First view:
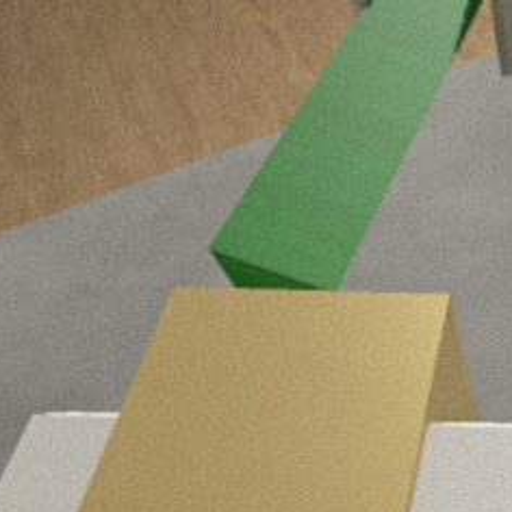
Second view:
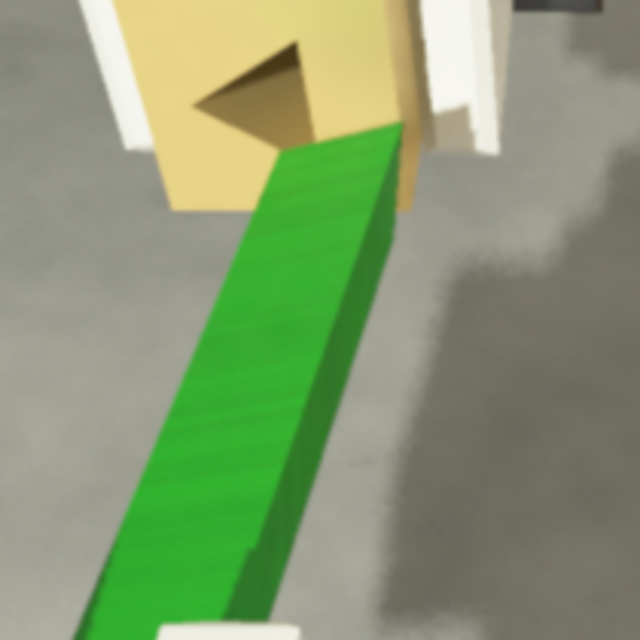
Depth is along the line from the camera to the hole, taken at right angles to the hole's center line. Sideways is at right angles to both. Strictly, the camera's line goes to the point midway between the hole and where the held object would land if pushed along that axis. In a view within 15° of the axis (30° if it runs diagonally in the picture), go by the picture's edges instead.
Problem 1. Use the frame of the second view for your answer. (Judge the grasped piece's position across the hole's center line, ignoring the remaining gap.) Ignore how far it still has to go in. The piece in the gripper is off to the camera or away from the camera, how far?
To the camera, 3.7 mm.
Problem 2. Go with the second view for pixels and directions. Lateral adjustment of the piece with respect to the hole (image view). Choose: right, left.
Left
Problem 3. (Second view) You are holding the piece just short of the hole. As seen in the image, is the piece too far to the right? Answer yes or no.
Yes
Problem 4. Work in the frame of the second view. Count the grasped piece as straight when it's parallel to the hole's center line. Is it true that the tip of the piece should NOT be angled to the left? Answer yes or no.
no
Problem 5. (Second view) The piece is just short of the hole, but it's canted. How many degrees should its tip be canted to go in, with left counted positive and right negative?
+5.3°
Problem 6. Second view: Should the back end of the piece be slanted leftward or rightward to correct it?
It should be slanted rightward.
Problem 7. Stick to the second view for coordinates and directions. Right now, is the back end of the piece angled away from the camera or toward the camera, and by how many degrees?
Away from the camera, 4.5 degrees
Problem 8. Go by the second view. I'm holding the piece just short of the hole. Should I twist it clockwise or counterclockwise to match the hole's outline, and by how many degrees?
Counterclockwise, 11.2 degrees.
